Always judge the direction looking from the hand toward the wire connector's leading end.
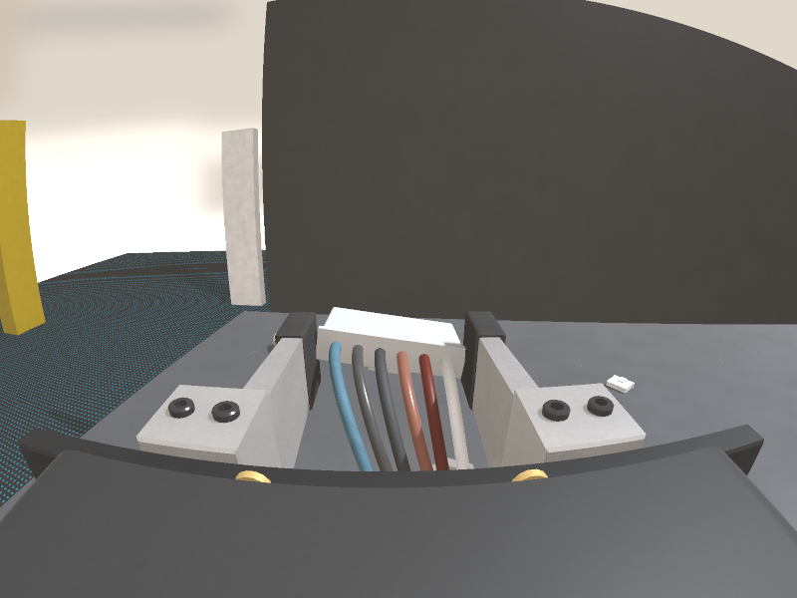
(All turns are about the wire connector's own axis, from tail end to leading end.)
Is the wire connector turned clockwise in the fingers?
Yes
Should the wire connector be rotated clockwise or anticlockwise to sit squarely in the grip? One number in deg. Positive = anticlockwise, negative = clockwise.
8
